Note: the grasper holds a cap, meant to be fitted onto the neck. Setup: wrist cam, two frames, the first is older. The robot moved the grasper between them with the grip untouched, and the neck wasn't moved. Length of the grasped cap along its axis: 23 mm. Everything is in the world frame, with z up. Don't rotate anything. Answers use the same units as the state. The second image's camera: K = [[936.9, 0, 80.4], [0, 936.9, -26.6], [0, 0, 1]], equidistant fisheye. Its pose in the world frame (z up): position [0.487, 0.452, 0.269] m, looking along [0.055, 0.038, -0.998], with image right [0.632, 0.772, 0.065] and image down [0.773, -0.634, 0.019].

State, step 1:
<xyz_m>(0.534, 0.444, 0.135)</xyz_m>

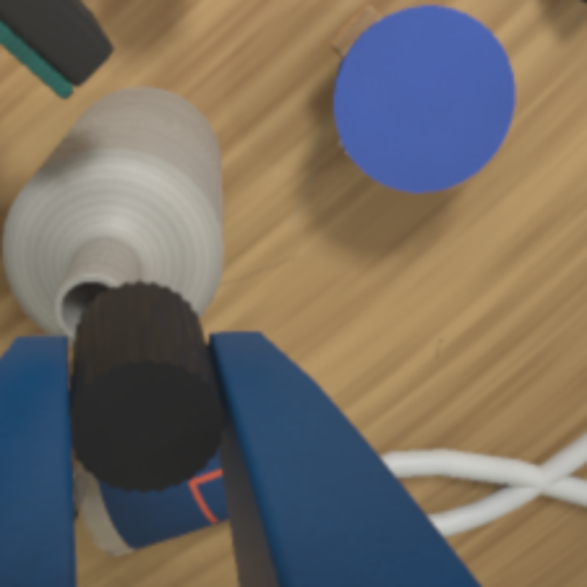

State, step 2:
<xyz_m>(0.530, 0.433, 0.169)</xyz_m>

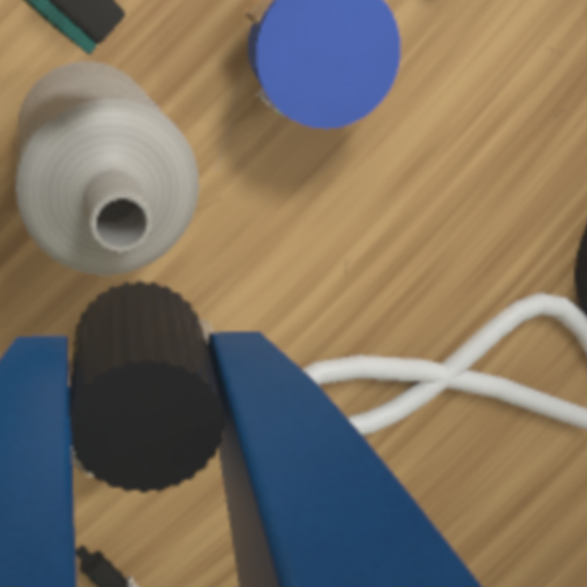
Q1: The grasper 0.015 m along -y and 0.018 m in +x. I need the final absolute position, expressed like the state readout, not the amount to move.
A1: (0.548, 0.418, 0.169)
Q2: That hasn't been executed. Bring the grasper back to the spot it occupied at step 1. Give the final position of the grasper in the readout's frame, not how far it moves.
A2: (0.534, 0.444, 0.135)
